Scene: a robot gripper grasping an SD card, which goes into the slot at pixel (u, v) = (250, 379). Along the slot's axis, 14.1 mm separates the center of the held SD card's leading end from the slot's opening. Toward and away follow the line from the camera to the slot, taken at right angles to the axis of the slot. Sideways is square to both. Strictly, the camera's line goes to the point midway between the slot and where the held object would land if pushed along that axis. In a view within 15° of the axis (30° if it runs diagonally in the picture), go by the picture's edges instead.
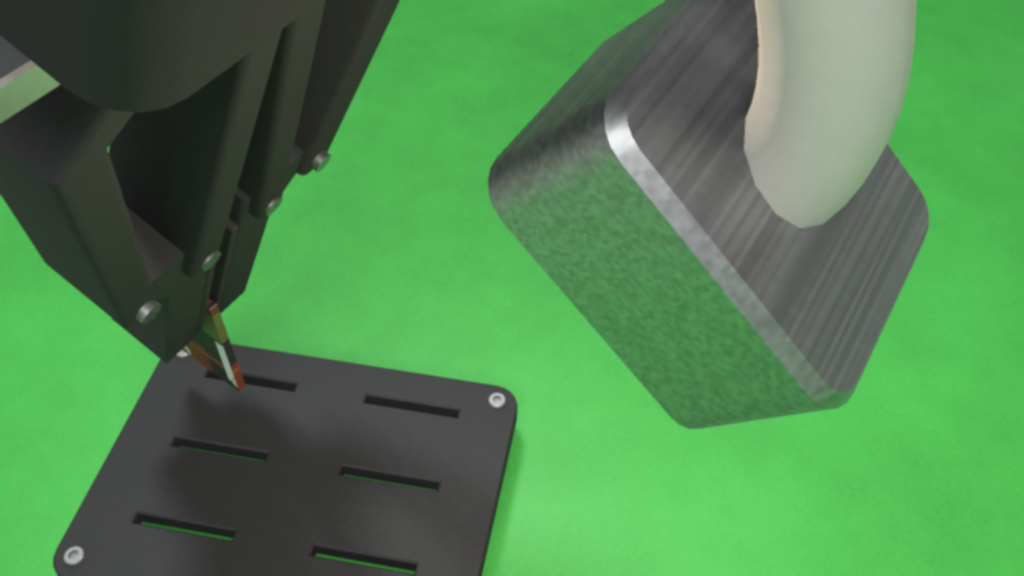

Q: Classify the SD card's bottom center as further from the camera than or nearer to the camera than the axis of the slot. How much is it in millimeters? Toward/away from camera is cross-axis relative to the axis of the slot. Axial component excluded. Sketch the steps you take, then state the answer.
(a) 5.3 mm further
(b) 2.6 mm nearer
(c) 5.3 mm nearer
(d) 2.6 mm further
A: Bottom at (208,364), slot at (250,379)
Gap along the axis ≈ 14.1 mm
Pushed straight in, it lands at (221,398)
Its miss has a component of 7.8 px nearer to the camera
Scale that way ≈ 3.0 px/mm
Offset = 7.8 / 3.0 = 2.6 mm
Answer: b

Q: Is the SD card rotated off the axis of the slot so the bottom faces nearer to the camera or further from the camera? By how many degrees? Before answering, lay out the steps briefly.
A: If it were straight, the SD card would be seen about 41° from end-on
It's seen about 38° from end-on
Its top leans 41 - 38 = 3° nearer to the camera, so its bottom points further from the camera
Answer: further, 3°

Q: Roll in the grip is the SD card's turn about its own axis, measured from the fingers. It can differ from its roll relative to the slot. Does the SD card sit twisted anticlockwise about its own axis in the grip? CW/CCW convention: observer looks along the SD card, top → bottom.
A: no

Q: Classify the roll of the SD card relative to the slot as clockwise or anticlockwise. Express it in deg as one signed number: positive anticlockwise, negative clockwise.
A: -26
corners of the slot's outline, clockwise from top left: (208,368), (296,382), (293,390), (204,376)
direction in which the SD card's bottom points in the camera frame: [-0.02, 0.64, 0.77]
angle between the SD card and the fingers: 22°
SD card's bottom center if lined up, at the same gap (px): (239,345)
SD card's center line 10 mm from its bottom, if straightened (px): (199,339)
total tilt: 2°
